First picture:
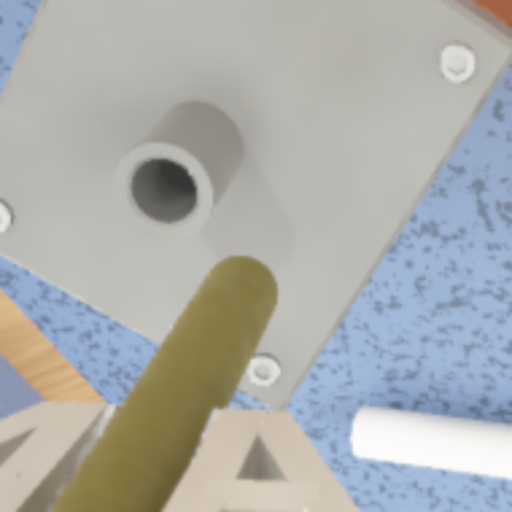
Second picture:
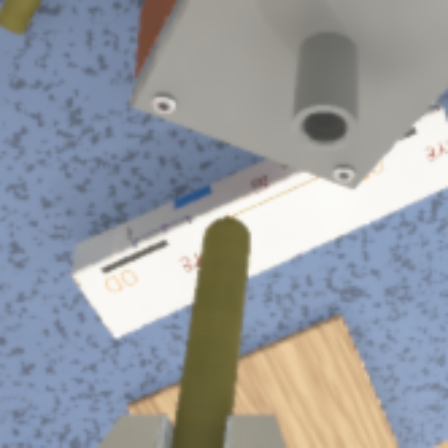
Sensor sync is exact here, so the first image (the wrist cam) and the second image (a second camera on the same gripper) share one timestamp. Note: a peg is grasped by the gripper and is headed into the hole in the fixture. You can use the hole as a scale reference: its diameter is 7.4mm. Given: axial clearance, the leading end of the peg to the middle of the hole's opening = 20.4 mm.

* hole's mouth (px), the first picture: [163, 192]
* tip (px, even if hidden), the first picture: [248, 280]
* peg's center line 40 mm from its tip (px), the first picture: [136, 477]
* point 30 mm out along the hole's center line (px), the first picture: [82, 296]
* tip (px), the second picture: [229, 221]
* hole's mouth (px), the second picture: [324, 129]
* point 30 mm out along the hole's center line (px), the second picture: [316, 282]
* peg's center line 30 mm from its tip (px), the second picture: [204, 418]
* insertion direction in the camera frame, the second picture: [0.00, -0.75, 0.66]
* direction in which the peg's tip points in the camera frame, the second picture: [-0.01, -0.78, 0.63]
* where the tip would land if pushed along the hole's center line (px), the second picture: [244, 122]
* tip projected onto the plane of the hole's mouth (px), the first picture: [281, 212]

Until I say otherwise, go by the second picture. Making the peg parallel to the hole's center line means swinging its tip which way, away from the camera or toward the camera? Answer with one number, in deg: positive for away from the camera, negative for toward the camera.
2

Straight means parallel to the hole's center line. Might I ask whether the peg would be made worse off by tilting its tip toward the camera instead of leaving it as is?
Yes

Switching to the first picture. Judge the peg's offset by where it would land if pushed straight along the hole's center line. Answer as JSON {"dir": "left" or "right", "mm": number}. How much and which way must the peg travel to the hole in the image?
{"dir": "left", "mm": 13.1}

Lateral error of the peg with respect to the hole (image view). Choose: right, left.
Right

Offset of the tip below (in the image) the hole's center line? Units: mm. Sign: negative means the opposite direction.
2.1

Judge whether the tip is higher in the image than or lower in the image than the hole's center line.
lower
